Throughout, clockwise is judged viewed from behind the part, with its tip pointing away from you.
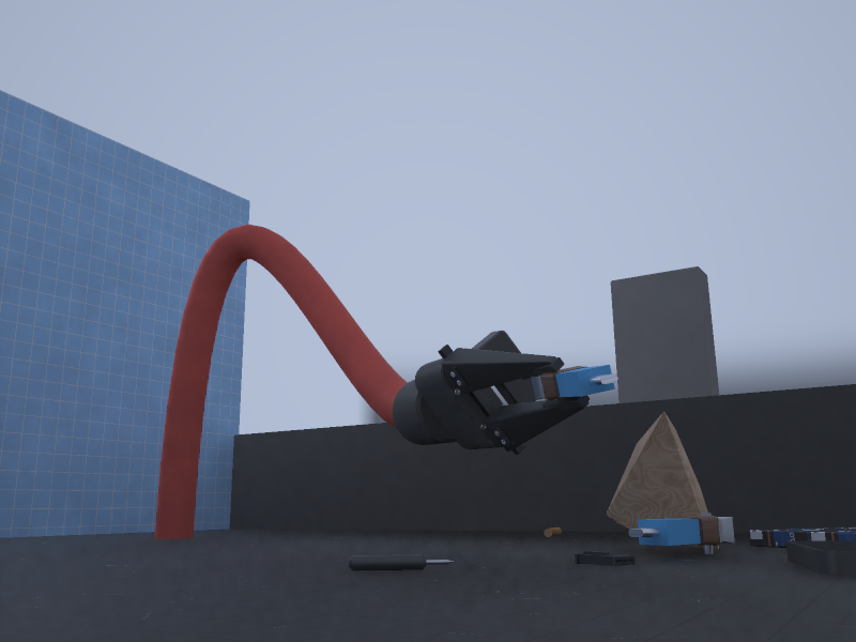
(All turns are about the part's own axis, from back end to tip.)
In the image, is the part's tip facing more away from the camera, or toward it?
toward
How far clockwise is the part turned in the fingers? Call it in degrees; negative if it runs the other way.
-27
